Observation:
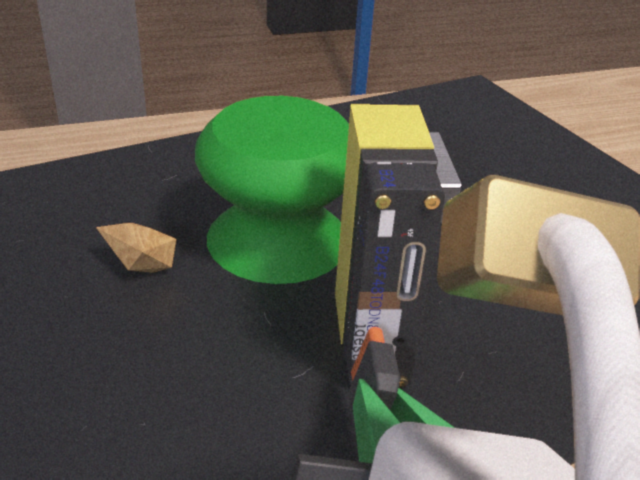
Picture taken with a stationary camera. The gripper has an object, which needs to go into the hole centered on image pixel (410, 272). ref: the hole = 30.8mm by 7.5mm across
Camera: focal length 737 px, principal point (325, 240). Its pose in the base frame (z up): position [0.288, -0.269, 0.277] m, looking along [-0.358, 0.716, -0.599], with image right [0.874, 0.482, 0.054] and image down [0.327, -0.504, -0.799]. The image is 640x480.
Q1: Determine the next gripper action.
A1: Tilt the object's tail end 5° to the far side, pivoting on its leading end. Turn it 13° counterclockwise, as seen from its tail end. Shift the object 26.4 mm right and 34.6 mm to the near side. Then guide it straight in.

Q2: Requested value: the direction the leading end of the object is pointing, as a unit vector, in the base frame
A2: [-0.54, 0.83, -0.08]

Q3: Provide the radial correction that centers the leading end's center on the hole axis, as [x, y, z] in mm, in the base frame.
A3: [14.2, 9.2, 40.1]

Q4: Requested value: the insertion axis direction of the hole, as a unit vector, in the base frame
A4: [-0.54, 0.84, 0.00]

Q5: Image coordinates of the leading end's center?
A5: (366, 352)

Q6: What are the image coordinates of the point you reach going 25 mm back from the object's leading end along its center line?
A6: (373, 390)

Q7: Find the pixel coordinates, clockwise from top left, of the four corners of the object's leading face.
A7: (369, 325), (383, 328), (363, 377), (349, 375)

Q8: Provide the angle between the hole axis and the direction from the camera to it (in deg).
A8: 41°

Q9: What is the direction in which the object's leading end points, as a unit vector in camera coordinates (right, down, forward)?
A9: [-0.08, -0.53, 0.84]

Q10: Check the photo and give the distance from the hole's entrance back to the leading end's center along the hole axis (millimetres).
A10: 8.4 mm

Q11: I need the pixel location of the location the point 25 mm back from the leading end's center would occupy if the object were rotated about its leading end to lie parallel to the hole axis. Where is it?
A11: (373, 394)

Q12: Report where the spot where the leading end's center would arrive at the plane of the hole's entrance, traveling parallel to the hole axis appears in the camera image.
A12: (364, 339)
